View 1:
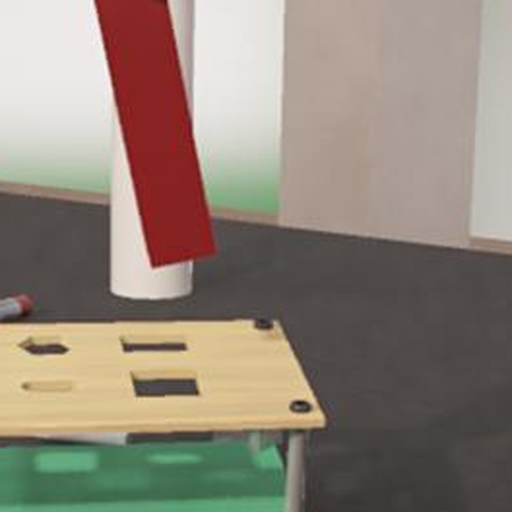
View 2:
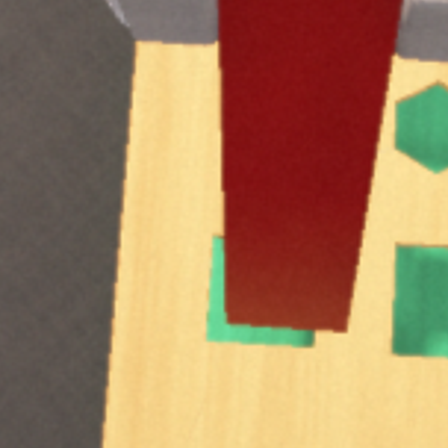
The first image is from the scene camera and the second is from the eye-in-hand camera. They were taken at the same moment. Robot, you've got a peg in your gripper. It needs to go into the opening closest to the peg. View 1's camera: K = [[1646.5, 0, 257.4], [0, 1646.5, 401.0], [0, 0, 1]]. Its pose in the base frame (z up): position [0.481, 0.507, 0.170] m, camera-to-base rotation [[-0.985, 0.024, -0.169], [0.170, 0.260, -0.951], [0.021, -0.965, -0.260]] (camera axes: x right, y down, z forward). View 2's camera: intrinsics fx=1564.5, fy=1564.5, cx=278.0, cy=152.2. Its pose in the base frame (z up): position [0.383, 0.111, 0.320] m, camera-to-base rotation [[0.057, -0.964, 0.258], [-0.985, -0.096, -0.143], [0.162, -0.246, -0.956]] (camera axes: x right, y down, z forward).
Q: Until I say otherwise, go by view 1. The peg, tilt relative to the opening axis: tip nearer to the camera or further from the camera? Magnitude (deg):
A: Further, 1°
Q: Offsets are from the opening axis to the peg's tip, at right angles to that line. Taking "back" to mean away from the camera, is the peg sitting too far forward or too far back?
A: too far back
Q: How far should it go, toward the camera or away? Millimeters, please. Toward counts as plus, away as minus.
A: +5 mm
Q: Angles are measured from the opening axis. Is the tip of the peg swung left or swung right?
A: It's swung right.
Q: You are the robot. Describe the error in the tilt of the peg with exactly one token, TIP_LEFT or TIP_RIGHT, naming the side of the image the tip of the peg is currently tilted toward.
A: TIP_RIGHT
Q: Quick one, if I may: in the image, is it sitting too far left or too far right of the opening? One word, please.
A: right
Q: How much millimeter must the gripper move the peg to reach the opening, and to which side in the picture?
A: 3 mm to the left
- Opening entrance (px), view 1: (166, 383)
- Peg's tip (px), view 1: (180, 252)
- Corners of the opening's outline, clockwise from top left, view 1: (128, 370), (195, 369), (204, 396), (135, 397)
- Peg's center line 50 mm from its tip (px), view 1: (144, 70)
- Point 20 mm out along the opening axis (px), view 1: (168, 314)
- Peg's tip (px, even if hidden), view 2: (289, 273)
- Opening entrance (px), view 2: (263, 290)
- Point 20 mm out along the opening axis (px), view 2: (262, 269)
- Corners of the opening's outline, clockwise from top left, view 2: (212, 234), (320, 240), (314, 348), (204, 342)
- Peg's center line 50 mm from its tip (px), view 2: (301, 111)
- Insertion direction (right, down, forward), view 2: [-0.01, 0.26, 0.97]
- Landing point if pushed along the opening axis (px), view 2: (287, 312)
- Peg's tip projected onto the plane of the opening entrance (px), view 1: (177, 376)
